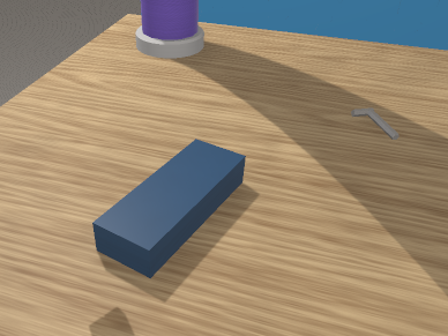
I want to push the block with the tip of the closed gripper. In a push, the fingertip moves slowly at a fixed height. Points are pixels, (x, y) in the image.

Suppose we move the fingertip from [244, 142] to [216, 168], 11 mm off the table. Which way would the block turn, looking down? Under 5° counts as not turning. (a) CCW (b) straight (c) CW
b
